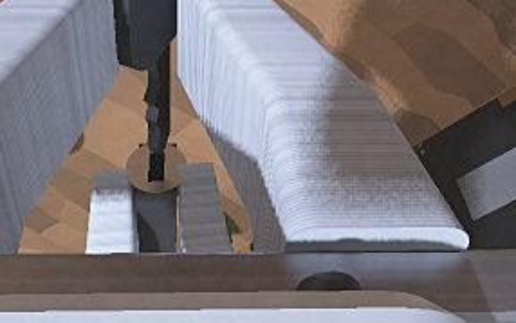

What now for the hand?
Roll the held key 25° counterclockwise, as seen from its tail end. Then guide it straight in.

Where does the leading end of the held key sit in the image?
[157, 149]

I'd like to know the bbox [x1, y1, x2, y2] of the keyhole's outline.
[147, 152, 165, 181]

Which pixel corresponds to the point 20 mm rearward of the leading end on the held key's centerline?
[156, 73]

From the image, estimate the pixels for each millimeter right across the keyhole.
4.9

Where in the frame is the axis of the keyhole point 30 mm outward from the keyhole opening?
[153, 56]

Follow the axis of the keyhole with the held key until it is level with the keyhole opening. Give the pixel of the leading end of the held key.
[158, 167]

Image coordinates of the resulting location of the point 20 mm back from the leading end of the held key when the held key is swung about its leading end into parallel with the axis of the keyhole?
[156, 75]
